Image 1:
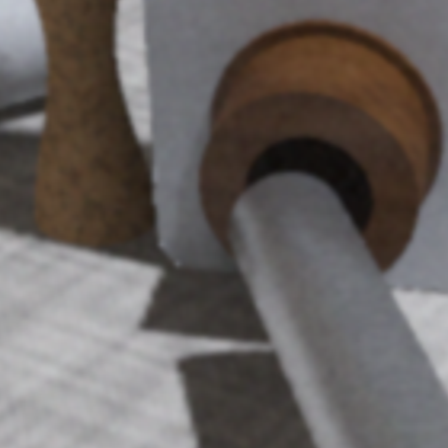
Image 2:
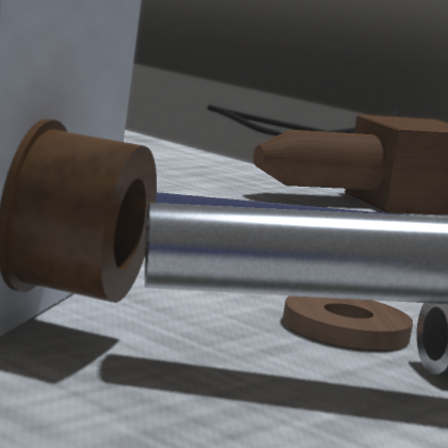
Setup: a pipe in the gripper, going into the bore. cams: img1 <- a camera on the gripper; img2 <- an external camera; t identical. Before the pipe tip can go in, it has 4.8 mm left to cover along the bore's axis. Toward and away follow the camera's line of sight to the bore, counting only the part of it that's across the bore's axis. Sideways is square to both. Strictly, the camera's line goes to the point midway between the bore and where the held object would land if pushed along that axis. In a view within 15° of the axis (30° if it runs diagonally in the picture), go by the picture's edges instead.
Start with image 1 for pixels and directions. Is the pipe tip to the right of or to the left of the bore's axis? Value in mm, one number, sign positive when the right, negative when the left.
-2
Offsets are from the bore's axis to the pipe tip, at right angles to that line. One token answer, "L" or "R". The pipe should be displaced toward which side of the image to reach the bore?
R
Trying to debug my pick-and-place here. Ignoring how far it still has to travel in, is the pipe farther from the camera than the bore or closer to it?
Farther
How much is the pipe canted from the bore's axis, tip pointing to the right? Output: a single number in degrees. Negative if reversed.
-18
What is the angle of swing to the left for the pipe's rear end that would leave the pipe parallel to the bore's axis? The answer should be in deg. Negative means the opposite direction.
18
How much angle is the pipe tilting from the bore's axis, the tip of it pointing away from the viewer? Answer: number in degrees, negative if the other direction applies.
9
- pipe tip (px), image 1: (287, 228)
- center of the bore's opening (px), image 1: (309, 196)
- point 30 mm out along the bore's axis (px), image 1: (278, 302)
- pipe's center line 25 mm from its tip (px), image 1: (326, 306)
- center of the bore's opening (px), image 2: (130, 224)
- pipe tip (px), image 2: (147, 245)
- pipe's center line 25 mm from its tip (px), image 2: (273, 251)
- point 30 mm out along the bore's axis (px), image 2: (276, 253)
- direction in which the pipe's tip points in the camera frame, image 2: [-1.00, -0.05, 0.07]
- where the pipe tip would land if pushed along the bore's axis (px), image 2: (124, 240)
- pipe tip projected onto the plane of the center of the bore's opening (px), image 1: (292, 213)
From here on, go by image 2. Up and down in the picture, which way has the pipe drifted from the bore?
Down
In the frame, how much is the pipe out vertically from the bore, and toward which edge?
3 mm, toward the bottom edge
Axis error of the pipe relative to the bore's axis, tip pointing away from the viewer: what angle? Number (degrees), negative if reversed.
-19
